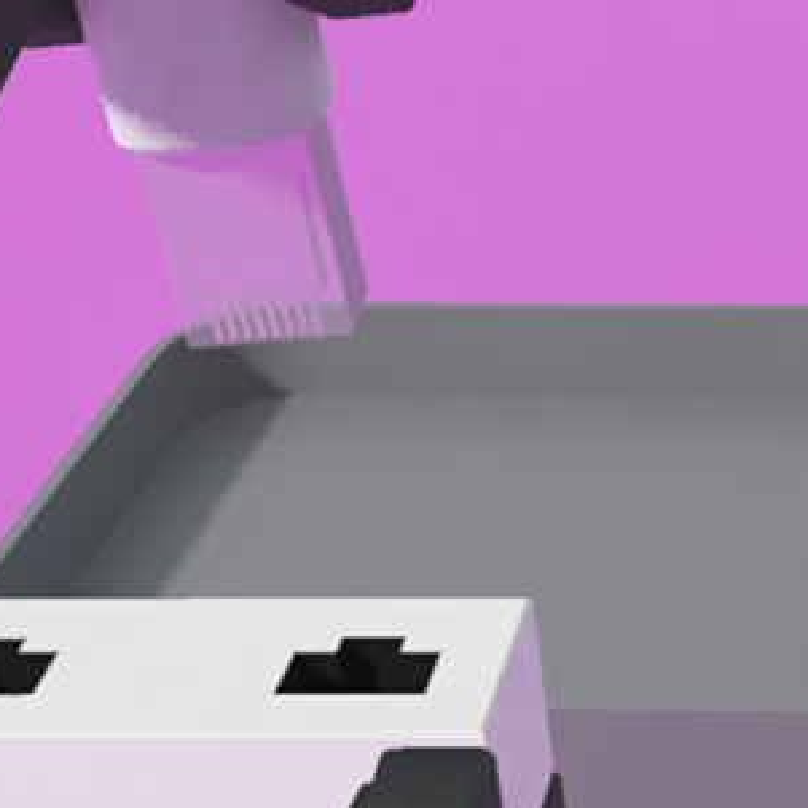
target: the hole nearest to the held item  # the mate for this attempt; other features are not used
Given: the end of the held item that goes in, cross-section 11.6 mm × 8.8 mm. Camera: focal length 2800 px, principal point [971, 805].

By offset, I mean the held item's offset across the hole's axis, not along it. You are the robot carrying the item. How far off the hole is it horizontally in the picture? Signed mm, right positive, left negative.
-1.3 mm
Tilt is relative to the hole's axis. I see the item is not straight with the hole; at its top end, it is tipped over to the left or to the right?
It is tipped to the left.
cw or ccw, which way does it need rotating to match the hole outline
cw
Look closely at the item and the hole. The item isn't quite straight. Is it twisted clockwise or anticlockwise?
anticlockwise
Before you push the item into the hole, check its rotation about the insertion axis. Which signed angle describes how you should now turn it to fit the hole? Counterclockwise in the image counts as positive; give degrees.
-3°
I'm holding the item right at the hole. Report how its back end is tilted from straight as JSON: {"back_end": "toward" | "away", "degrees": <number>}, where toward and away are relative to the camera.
{"back_end": "toward", "degrees": 2}
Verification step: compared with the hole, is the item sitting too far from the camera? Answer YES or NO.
NO
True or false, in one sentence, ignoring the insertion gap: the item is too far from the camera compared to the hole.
False, it is not too far from the camera.
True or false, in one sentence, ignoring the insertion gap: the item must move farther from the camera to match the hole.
True, it must move farther from the camera.
